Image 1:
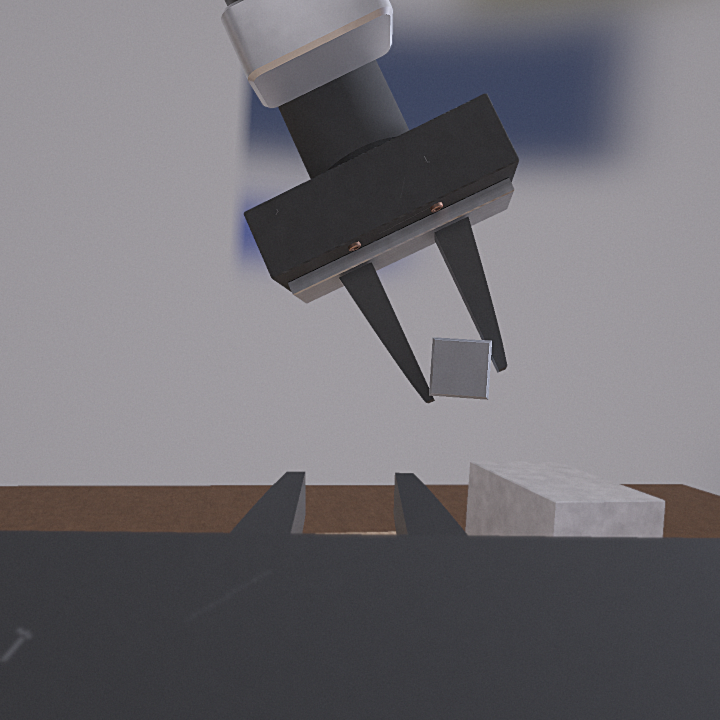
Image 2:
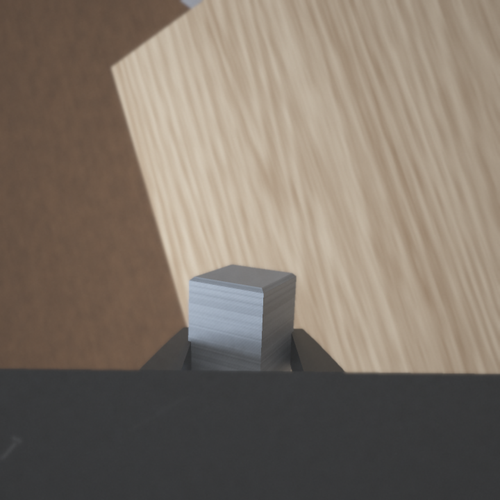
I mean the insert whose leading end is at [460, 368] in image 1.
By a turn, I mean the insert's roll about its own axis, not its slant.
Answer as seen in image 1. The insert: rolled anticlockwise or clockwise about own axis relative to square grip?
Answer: Clockwise
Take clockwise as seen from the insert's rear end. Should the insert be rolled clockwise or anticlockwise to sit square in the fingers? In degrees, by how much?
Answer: 28 degrees clockwise
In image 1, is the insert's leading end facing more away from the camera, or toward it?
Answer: Toward
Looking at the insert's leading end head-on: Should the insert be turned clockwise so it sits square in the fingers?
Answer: No
